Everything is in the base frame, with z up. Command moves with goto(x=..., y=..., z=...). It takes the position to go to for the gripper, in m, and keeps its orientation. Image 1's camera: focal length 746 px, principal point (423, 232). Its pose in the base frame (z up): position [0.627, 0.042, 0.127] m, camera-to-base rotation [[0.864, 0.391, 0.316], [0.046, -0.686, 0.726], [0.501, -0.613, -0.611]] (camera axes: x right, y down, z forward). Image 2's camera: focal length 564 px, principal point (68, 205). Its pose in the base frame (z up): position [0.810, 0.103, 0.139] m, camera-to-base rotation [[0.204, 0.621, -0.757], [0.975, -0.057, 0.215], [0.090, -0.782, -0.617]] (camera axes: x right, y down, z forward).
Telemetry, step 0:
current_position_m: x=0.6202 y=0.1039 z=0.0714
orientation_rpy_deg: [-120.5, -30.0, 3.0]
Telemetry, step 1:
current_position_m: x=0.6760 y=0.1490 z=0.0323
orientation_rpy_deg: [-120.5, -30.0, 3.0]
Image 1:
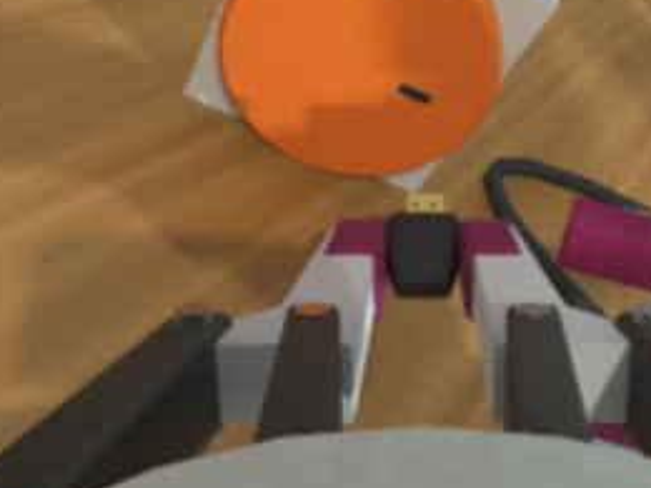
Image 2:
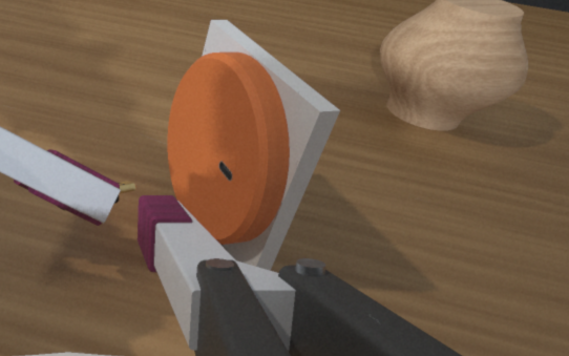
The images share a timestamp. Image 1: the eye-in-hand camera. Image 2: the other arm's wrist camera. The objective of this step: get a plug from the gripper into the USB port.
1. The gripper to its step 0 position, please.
goto(x=0.6202, y=0.1039, z=0.0714)
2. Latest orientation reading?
[-120.5, -30.0, 3.0]
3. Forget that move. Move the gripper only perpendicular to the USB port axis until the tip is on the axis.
goto(x=0.6733, y=0.1489, z=0.0329)
